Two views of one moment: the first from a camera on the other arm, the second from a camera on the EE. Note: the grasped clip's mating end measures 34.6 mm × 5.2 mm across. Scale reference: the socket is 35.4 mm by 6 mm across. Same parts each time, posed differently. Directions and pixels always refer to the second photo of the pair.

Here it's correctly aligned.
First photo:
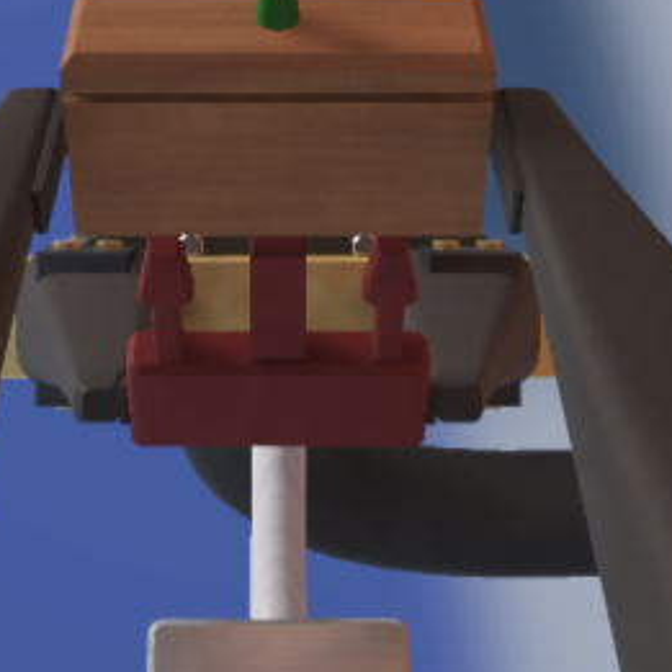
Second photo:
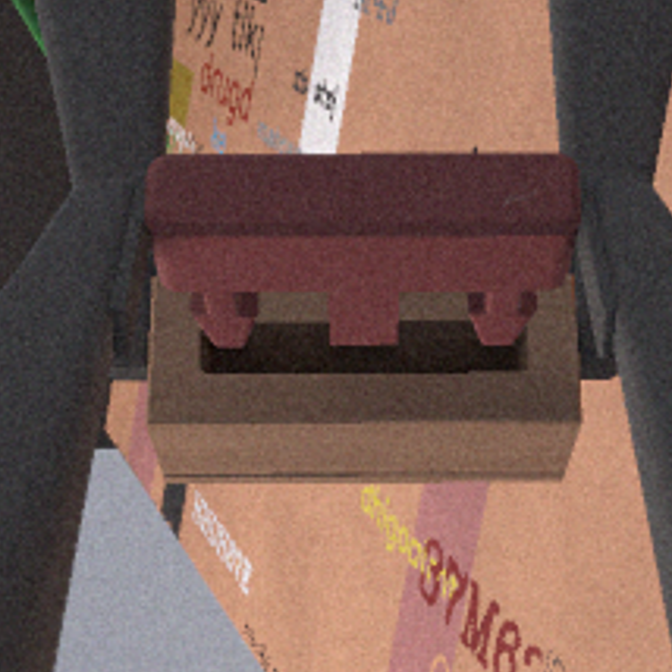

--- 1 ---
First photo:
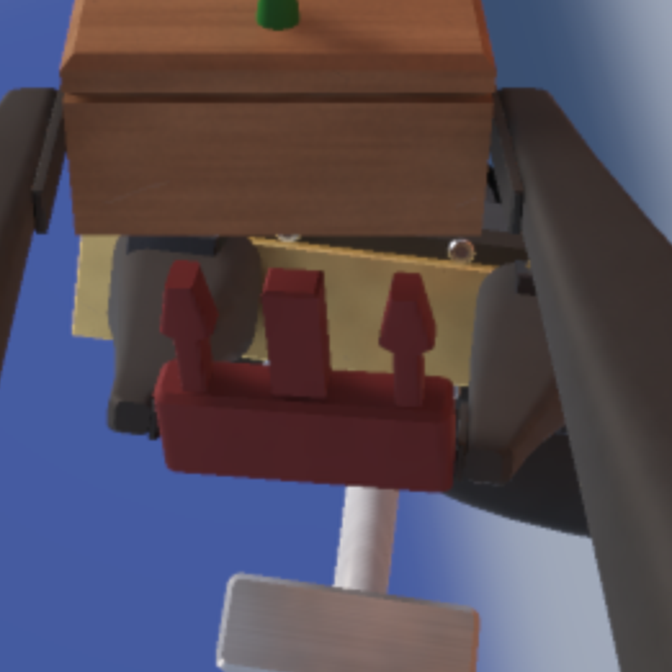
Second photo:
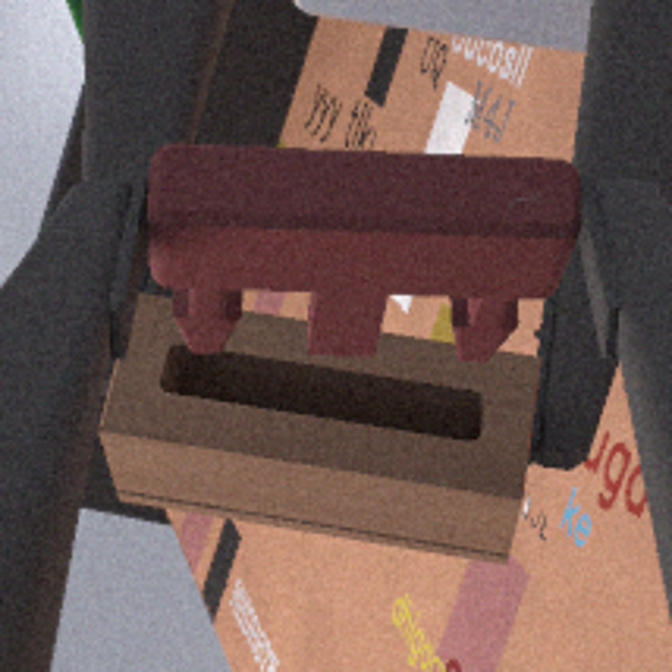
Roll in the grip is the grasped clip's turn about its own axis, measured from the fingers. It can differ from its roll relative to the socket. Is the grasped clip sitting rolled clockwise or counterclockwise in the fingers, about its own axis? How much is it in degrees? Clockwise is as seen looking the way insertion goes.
0°

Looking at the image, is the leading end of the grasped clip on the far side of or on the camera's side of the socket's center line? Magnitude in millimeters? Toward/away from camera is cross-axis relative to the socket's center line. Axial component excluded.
1 mm to the far side

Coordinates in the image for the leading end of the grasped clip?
(340, 334)

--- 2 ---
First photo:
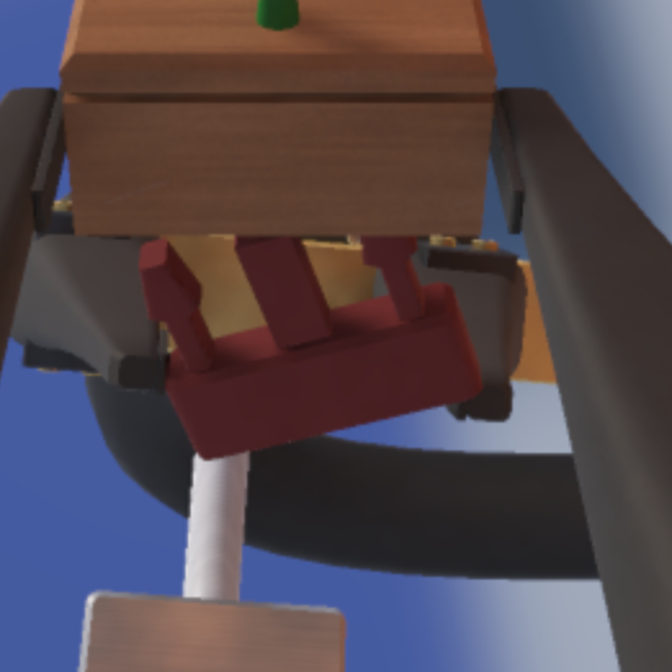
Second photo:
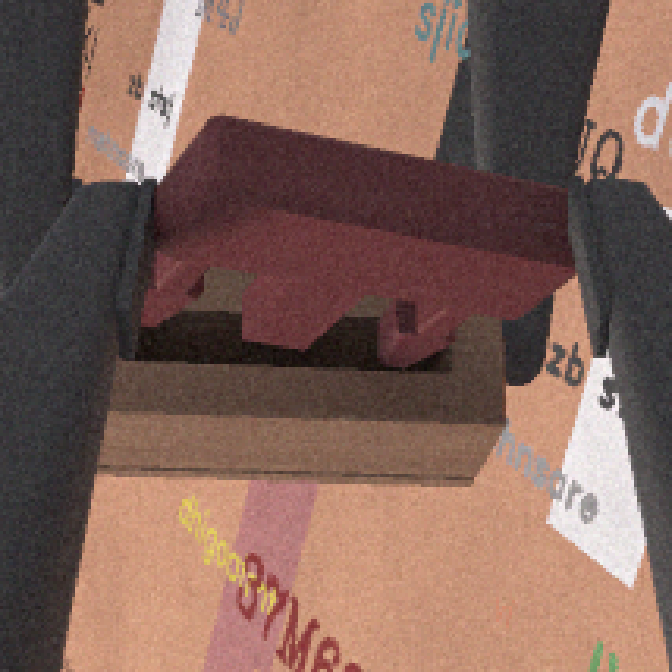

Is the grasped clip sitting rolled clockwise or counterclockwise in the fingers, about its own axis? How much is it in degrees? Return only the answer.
1° counterclockwise

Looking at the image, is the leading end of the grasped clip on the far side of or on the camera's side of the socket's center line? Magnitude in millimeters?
1 mm to the camera's side

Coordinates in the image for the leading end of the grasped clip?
(271, 323)

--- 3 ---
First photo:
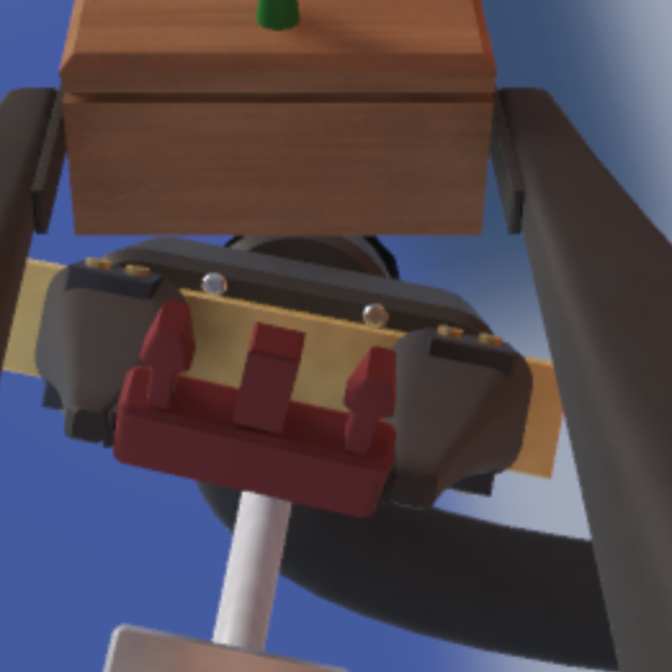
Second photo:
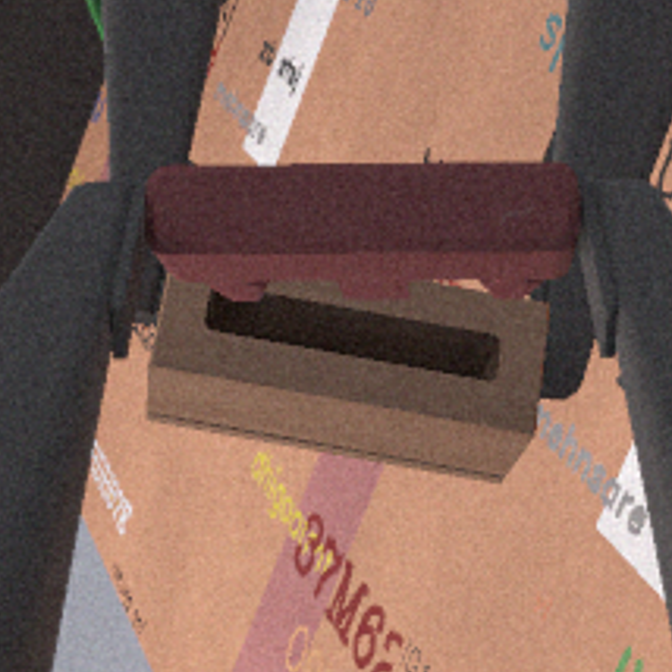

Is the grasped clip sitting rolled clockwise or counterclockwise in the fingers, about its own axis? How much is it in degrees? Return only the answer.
0°

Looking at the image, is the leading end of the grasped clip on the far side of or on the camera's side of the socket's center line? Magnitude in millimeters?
3 mm to the camera's side

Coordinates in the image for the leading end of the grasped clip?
(377, 276)

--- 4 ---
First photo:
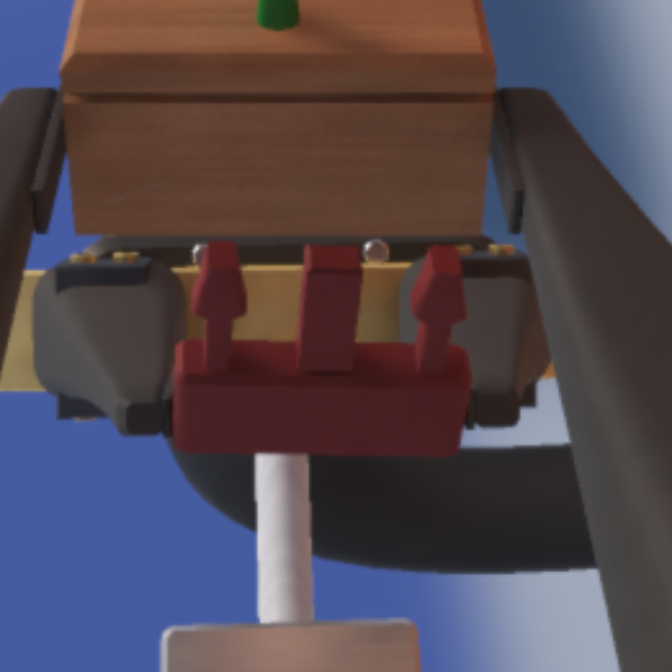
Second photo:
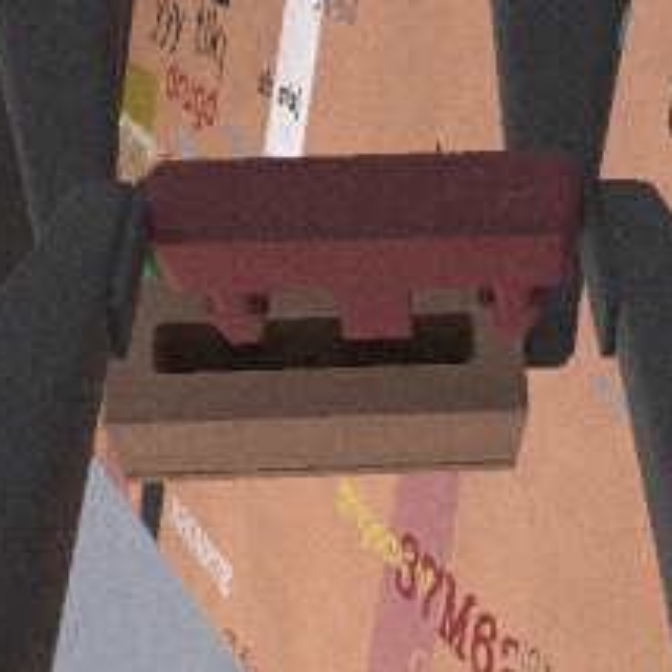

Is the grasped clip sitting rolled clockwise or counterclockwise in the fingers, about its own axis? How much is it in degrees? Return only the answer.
0°

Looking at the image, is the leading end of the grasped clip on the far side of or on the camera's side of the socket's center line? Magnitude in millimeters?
1 mm to the camera's side

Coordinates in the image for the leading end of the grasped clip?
(377, 316)

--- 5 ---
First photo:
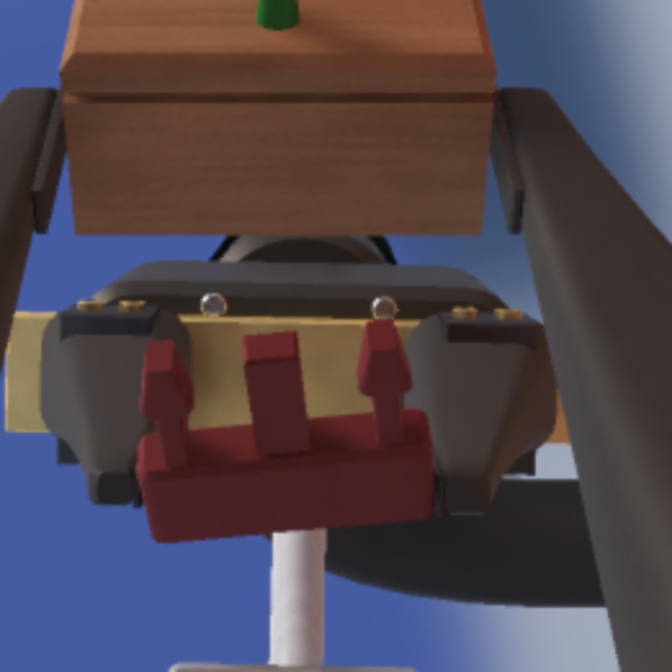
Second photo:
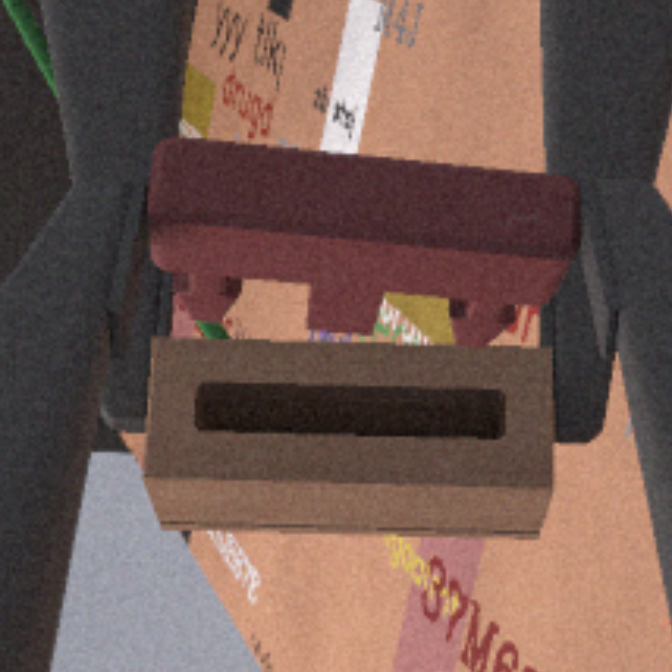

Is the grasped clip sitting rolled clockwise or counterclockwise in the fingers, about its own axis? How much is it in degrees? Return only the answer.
4° clockwise

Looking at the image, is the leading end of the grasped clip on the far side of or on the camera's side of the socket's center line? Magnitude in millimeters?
4 mm to the far side

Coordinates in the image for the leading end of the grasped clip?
(340, 310)
